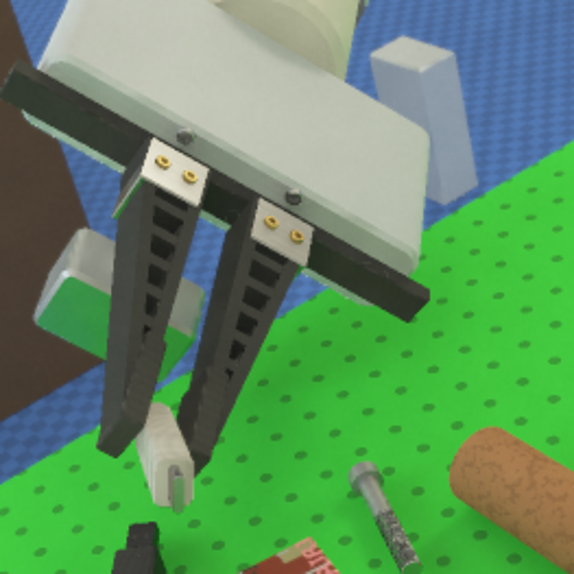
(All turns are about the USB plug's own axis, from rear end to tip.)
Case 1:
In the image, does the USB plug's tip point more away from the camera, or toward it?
toward
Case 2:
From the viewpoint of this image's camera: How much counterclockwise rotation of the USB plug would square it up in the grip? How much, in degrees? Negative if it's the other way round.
-29
